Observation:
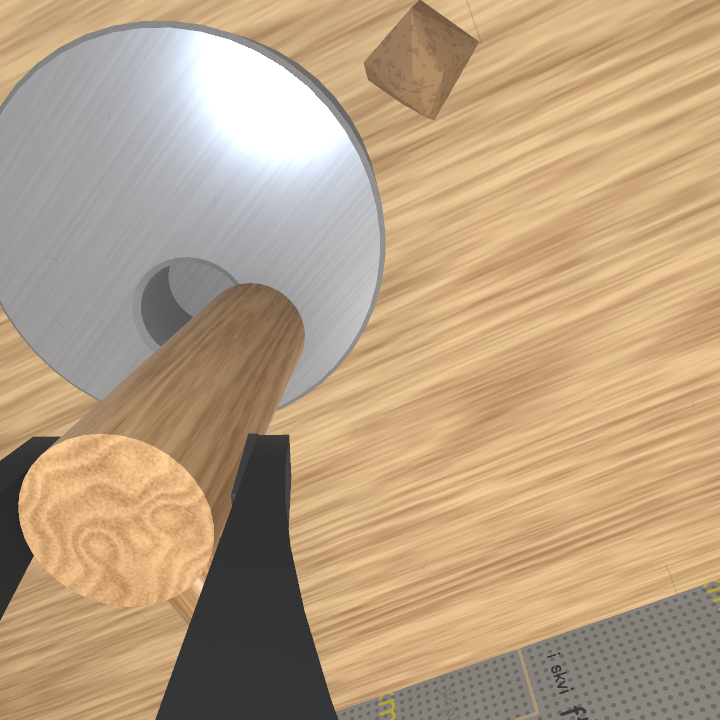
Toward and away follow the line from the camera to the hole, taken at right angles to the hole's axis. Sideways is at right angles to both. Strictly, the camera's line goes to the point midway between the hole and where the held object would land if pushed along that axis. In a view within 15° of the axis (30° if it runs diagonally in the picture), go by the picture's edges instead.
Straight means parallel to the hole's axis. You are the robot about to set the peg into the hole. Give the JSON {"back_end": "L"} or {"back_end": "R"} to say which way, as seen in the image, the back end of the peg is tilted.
{"back_end": "L"}
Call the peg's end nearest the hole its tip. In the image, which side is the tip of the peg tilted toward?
Right
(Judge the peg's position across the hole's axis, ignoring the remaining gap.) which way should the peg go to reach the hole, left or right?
left
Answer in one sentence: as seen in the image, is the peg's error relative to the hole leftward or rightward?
Its error is rightward.
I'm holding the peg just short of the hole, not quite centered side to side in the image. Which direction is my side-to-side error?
Rightward.
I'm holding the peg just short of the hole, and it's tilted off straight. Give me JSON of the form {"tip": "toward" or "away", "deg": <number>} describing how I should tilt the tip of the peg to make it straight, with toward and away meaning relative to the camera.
{"tip": "toward", "deg": 2}
